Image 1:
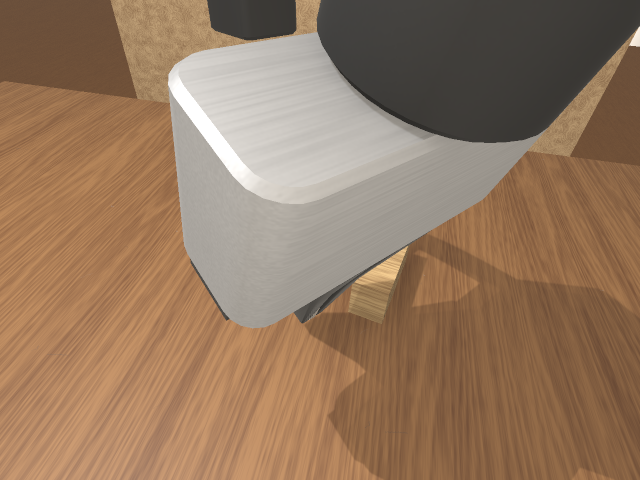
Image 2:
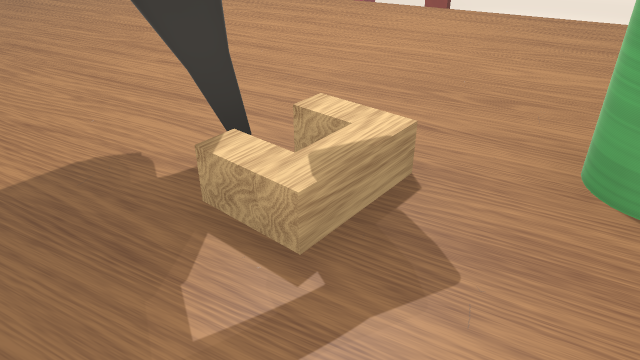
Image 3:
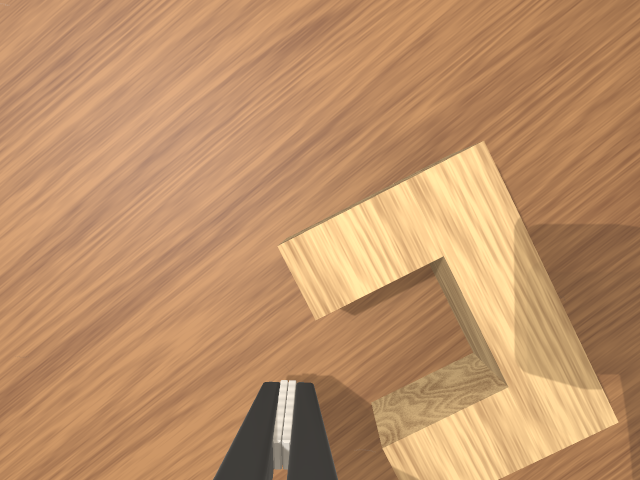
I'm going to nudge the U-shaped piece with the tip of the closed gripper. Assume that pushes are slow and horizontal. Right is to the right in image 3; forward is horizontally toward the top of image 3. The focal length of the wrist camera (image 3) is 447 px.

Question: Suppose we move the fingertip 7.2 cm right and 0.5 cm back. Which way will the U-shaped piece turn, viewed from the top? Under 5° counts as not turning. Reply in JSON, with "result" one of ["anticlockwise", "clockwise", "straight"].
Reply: {"result": "anticlockwise"}

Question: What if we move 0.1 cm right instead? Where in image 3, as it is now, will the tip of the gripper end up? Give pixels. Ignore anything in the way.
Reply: [291, 392]

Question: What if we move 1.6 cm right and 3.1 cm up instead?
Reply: [344, 444]

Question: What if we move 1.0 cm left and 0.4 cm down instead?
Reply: [260, 387]
